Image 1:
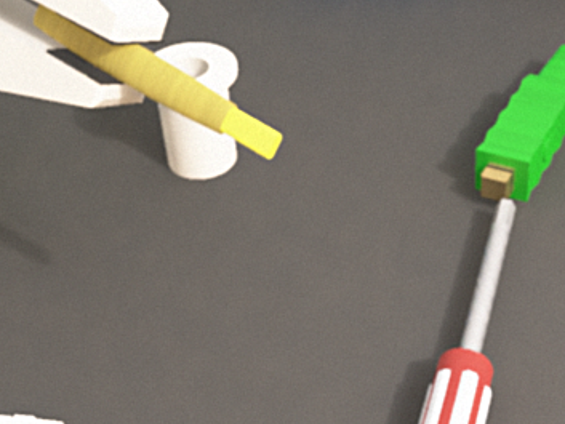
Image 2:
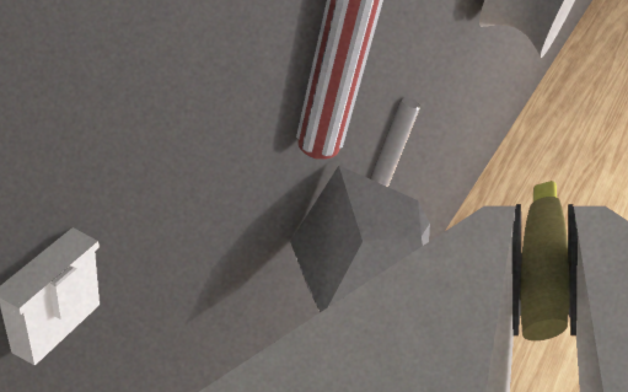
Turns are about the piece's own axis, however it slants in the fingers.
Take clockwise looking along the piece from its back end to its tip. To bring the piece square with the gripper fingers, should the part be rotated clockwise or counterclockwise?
clockwise
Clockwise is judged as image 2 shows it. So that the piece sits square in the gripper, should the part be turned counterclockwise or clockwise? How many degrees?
clockwise, 16 degrees
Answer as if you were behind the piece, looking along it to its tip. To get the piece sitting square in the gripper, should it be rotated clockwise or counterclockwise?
clockwise
